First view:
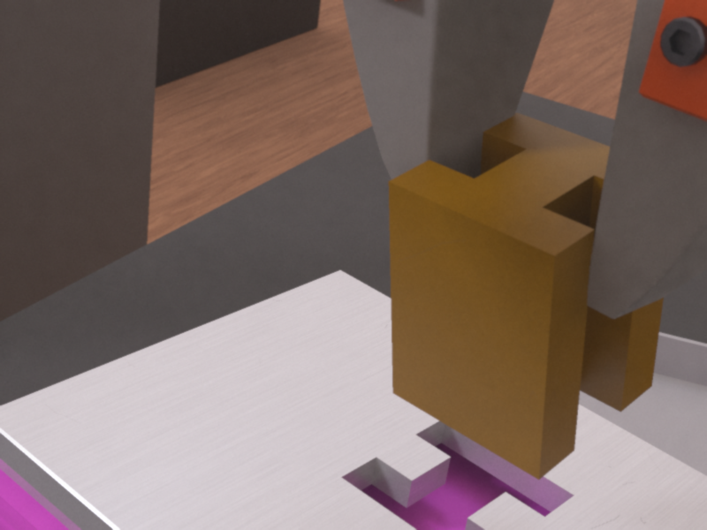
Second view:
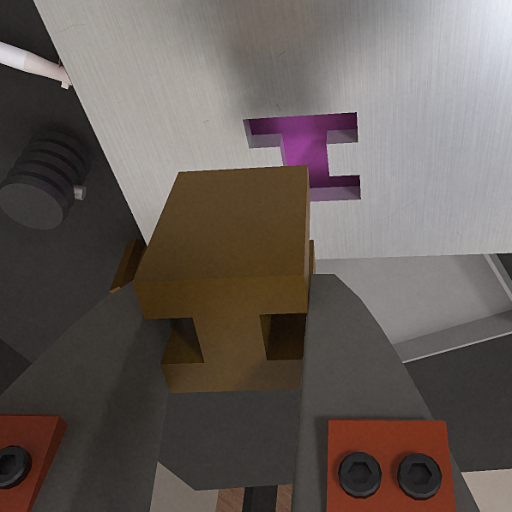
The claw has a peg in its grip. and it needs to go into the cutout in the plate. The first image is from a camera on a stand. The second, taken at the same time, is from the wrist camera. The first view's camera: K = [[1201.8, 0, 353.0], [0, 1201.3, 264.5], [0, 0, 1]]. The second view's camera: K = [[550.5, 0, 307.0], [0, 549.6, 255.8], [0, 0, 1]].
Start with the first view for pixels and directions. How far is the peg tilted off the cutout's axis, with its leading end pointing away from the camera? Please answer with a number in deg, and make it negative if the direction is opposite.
7
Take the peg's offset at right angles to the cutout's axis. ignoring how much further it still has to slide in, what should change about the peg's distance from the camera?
make it farther
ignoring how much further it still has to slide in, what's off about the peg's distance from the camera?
it's too close
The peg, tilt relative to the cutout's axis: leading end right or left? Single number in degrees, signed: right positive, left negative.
8
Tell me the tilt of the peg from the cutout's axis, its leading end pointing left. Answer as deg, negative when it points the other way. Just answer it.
-8
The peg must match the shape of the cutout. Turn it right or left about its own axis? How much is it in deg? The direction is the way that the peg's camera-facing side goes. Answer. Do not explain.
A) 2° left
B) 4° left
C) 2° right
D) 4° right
C
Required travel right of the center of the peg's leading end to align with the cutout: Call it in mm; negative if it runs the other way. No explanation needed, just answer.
-7
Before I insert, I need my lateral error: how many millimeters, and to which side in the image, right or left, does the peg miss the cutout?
7 mm, right
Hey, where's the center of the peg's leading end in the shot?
(522, 389)
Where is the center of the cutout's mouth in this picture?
(458, 486)
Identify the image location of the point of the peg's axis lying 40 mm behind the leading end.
(533, 186)
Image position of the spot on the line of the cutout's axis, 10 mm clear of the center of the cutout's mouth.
(467, 444)
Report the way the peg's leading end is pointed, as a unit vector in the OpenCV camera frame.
[0.03, 0.84, 0.55]
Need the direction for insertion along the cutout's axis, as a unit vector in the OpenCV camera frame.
[-0.13, 0.87, 0.47]
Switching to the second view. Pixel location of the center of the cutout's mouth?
(305, 161)
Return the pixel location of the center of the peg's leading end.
(251, 222)
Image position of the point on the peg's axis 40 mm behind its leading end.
(231, 333)
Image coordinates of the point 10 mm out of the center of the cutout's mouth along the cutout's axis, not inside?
(303, 183)
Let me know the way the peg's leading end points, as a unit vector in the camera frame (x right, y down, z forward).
[0.02, -0.61, 0.79]
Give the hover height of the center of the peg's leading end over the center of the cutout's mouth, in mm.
31 mm
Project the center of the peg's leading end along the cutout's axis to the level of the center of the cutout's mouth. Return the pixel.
(264, 149)
